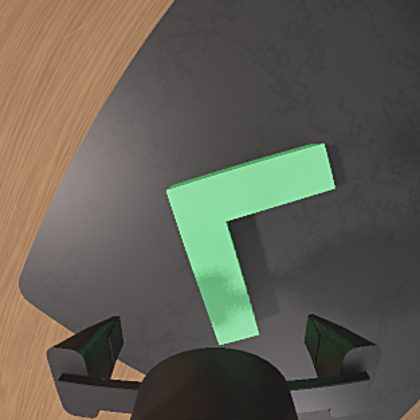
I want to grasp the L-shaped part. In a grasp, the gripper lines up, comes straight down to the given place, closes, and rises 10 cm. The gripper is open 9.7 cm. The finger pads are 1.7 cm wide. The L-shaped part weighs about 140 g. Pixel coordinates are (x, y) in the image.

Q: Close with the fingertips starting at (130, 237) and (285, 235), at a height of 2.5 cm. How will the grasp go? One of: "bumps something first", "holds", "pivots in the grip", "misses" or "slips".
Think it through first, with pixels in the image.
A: Way in: clear.
The fingers overlap it by 0.5 cm from their tips.
Width at the pads: 3.3 cm
Once gripped, the pads press on it head-on.
Weight: about 140 g
Center of mass: (237, 229), 2.1 cm horizontally from the middle of where it's gripped
The pads can hold that.
Answer: holds
